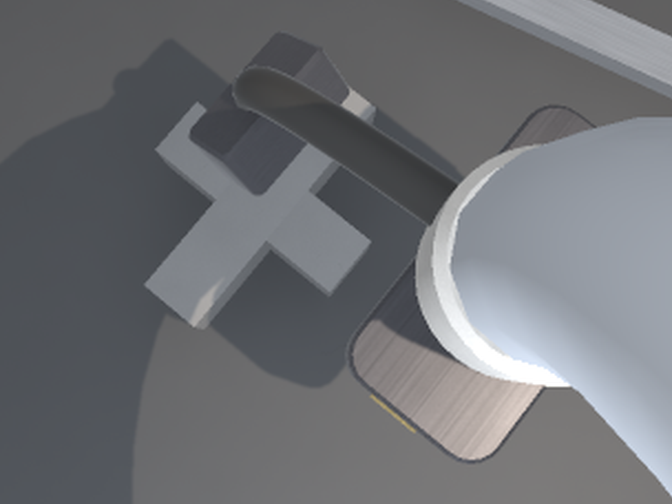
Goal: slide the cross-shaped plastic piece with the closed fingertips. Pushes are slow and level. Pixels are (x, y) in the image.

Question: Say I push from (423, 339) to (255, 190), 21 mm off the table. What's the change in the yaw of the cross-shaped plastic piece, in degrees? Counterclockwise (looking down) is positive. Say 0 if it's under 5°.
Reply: 0
